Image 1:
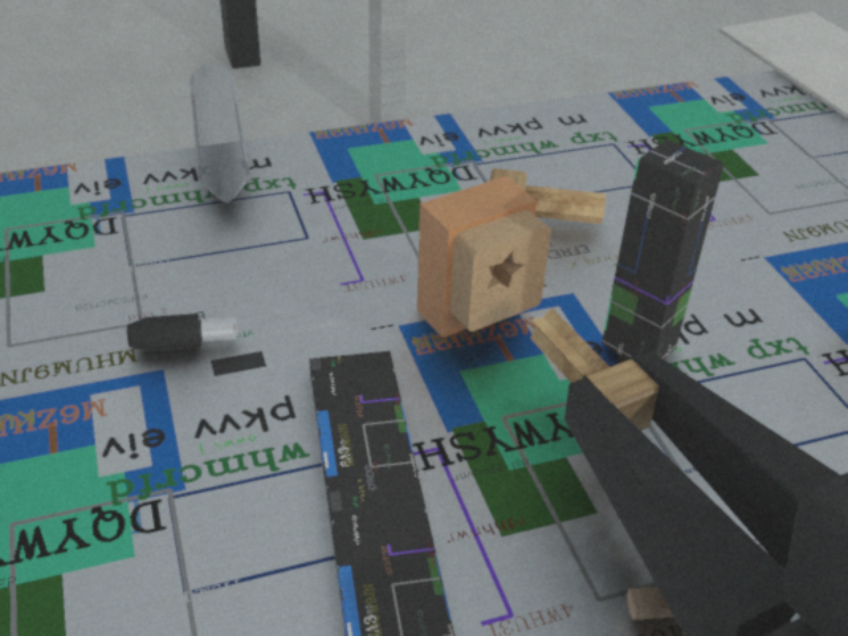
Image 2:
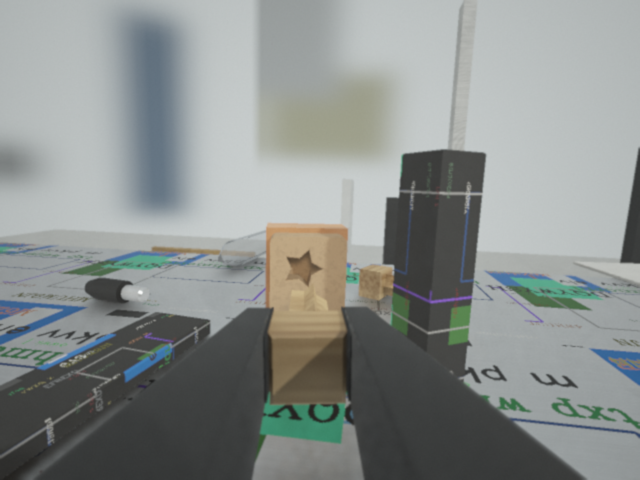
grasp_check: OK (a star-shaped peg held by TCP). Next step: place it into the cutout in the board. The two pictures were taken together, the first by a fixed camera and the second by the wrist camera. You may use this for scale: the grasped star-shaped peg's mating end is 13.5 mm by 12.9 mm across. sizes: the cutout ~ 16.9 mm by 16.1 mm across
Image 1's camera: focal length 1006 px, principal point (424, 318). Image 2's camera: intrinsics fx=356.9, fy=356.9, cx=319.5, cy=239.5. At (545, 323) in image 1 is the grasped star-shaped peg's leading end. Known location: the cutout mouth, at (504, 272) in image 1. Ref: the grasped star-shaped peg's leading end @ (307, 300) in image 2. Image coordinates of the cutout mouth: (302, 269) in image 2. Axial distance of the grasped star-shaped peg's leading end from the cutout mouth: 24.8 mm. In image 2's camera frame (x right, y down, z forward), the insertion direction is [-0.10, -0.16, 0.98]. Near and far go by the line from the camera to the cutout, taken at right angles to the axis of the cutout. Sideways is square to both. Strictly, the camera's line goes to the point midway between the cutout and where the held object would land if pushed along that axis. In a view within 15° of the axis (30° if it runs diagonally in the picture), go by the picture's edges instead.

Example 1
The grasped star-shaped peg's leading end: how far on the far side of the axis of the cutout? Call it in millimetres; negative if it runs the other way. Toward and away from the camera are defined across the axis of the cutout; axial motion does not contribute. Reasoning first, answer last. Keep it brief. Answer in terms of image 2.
Image 2: tip at (307, 300), cutout at (302, 269)
Image 1: tip at (545, 323), cutout at (504, 272)
Let g be the gap along the axis, d the offset away from image 2's camera, and s the offset to the right in image 2
s ≈ -0.8 mm
In image 2 it looks 11.9 mm out along the axis: 0.24 g + 0.97 d + 0.01 s = 11.9
In image 1 it looks 22.6 mm out along the axis: 0.78 g + 0.56 d + 0.27 s = 22.6
Solving: g = 24.9 mm, d = 6.1 mm
Answer: 6.1

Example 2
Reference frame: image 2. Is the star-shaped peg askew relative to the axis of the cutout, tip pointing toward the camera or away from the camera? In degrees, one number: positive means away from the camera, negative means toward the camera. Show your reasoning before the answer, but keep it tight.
Tip at (307, 300)
50 mm back along its center line: (307, 368)
If it were straight, that would be at (321, 369)
The difference has a component of 4.2 px toward the camera
At about 3.94 px/mm, that's 4.2 / 3.94 = 1.1 mm
Its tail end leans asin(1.1 / 50) = 1° that way, so its tip points away from the camera
Answer: 1

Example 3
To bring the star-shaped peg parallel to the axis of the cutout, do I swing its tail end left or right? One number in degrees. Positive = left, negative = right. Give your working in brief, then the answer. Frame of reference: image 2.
Tip at (307, 300)
50 mm back along its center line: (307, 368)
If it were straight, that would be at (321, 369)
The difference has a component of 13.5 px left
At about 4.28 px/mm, that's 13.5 / 4.28 = 3.2 mm
Its tail end leans asin(3.2 / 50) = 4° that way, so its tip points right
Answer: -4

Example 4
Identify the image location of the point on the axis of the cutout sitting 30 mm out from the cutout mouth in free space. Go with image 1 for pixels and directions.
(554, 319)

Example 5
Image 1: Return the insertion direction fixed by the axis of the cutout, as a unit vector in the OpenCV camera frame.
[-0.52, -0.56, 0.64]

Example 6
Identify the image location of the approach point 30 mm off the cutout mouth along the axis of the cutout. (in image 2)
(307, 289)

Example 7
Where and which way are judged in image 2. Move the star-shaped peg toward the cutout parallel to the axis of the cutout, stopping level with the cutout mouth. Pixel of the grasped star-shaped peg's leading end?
(303, 282)

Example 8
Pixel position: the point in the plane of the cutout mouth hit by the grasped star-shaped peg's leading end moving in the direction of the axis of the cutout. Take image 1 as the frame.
(504, 285)
